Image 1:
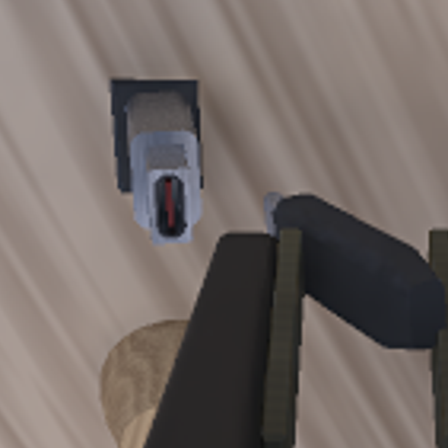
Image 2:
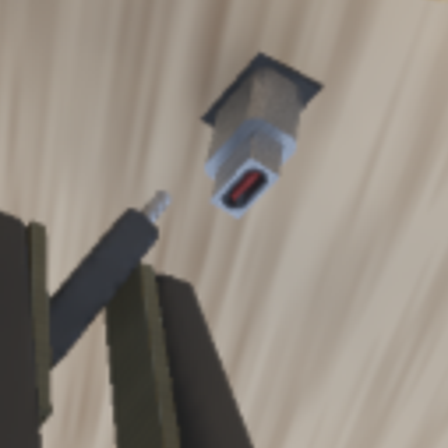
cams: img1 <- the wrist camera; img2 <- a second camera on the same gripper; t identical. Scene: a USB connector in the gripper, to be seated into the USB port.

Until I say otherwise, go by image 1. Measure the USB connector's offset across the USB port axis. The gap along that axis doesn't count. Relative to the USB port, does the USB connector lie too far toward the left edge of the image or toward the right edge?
It lies too far toward the right edge.
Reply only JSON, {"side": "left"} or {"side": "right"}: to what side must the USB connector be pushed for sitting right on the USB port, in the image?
{"side": "left"}
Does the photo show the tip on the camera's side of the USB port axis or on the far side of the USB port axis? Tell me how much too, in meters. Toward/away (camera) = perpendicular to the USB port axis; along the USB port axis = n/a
0.0005 m to the camera's side
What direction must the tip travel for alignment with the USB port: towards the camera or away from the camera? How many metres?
0.0005 m away
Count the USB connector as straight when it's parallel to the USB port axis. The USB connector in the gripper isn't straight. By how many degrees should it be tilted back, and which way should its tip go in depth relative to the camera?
9°, tip toward the camera
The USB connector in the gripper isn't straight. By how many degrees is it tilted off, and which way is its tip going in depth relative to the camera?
9°, tip away from the camera
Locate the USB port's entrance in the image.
(170, 207)
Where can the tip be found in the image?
(274, 221)
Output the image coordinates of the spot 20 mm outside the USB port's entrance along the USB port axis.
(183, 284)
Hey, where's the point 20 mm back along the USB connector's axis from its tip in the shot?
(346, 266)
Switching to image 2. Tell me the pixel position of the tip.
(156, 205)
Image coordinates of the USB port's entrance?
(244, 189)
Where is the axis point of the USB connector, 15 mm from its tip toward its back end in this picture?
(103, 269)
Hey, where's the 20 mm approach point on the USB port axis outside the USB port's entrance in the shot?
(228, 280)
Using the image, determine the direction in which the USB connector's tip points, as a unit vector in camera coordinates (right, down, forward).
[0.51, -0.47, 0.72]
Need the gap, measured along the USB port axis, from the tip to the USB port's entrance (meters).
0.0112
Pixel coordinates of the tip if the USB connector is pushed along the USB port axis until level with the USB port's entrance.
(168, 158)
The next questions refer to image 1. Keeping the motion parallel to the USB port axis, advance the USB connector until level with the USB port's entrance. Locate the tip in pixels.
(261, 182)
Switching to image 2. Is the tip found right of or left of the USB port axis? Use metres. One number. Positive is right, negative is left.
-0.0126
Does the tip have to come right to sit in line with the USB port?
Yes
